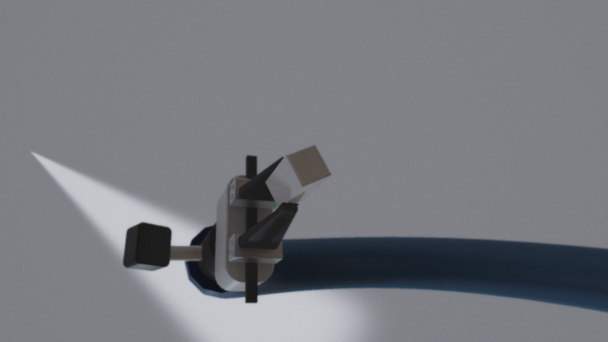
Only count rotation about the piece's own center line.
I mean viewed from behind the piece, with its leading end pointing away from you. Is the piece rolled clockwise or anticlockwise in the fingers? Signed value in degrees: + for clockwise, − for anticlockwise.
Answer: 27

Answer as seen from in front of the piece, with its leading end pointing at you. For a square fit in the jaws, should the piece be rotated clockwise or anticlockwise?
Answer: clockwise

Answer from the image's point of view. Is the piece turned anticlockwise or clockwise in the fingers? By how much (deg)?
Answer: 27 degrees anticlockwise
